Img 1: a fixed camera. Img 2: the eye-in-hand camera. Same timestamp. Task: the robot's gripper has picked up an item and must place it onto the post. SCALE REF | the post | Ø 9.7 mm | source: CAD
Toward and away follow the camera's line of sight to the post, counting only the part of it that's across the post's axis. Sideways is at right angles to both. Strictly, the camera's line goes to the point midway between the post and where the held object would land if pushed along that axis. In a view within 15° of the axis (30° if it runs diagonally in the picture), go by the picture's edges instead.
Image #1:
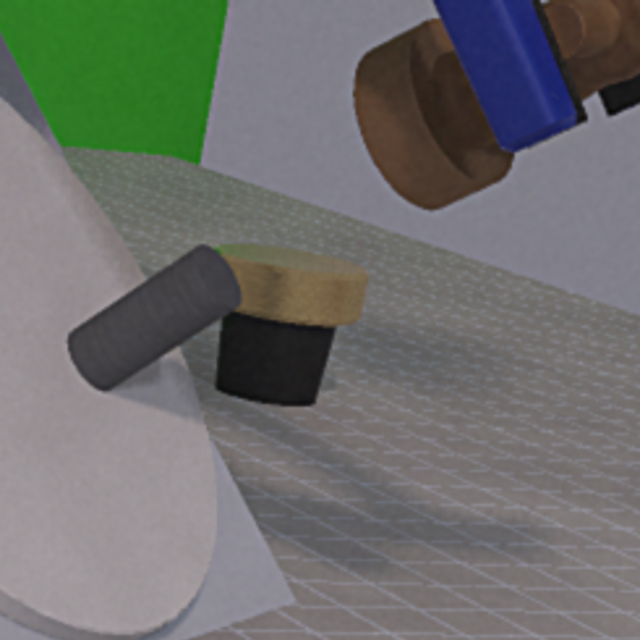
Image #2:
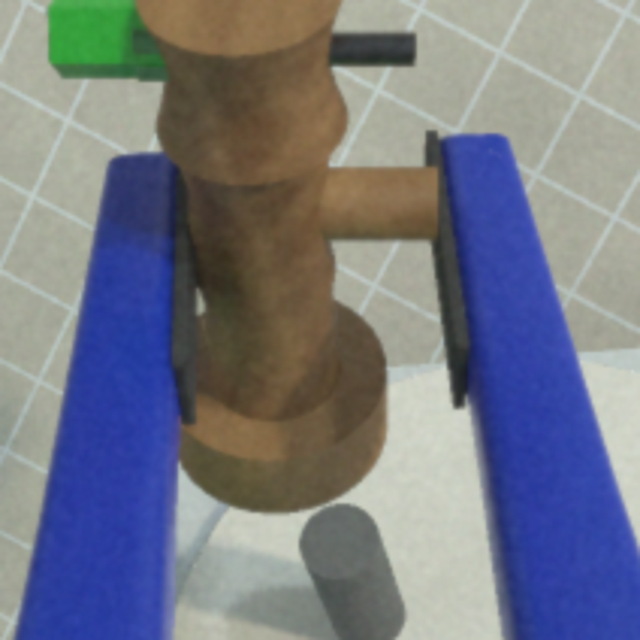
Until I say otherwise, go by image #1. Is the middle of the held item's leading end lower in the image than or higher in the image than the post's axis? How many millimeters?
higher, 2.3 mm
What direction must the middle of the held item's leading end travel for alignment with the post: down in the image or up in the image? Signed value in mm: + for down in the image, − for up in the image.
2.3
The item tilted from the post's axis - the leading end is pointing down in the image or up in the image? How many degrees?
up, 7°
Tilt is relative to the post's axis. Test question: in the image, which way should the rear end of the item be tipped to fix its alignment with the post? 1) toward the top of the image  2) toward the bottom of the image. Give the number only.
1
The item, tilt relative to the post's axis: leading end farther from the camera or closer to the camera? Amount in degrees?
farther, 10°
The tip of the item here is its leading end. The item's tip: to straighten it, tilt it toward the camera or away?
Toward, by 10°.
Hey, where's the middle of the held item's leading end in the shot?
(405, 129)
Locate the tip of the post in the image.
(218, 276)
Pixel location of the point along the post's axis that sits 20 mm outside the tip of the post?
(341, 194)
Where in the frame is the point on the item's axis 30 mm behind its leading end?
(614, 26)
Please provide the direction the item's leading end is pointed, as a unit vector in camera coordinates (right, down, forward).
[-0.66, 0.24, 0.71]
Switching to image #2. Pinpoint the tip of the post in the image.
(339, 540)
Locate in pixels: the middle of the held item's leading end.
(280, 427)
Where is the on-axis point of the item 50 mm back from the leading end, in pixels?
(243, 20)
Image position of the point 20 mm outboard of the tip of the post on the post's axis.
(306, 458)
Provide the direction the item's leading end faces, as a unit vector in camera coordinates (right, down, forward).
[0.02, 0.70, 0.72]
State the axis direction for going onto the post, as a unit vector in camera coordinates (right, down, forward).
[0.16, 0.58, 0.80]
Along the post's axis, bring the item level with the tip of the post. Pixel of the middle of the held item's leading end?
(334, 560)
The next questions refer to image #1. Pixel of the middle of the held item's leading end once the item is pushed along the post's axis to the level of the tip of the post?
(211, 259)
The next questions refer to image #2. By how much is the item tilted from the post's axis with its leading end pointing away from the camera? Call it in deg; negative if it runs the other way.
-5
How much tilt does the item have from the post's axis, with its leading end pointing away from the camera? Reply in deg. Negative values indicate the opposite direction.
-5
